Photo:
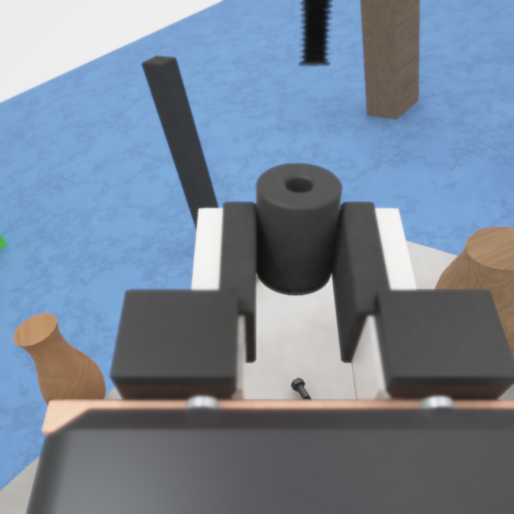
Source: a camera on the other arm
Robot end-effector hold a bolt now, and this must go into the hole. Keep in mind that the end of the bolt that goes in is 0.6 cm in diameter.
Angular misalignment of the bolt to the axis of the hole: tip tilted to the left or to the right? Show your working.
Tip at (314, 65)
10 mm back along its center line: (316, 3)
If it were straight, that would be at (318, 5)
The difference has a component of 2.3 px to the left
At about 5.86 px/mm, that's 2.3 / 5.86 = 0.4 mm
Its back end leans asin(0.4 / 10) = 2° that way, so its tip points to the right
Answer: right

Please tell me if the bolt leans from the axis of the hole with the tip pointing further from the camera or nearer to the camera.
nearer

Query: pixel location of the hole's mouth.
(299, 183)

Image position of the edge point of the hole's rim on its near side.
(298, 191)

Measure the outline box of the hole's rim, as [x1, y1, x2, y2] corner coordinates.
[284, 175, 313, 191]

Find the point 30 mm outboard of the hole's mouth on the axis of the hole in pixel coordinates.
(308, 36)

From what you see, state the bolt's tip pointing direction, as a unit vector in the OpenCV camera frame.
[0.01, 0.92, 0.39]

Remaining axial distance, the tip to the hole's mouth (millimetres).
25.0 mm

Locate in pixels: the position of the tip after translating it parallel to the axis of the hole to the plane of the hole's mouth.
(305, 183)
